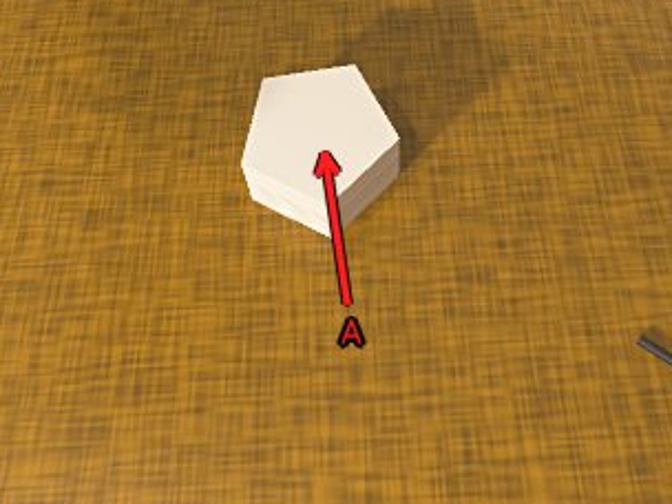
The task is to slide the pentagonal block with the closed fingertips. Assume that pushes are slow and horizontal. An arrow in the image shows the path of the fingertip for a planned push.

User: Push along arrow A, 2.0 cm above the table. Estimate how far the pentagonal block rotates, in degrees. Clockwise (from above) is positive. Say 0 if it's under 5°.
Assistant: 0
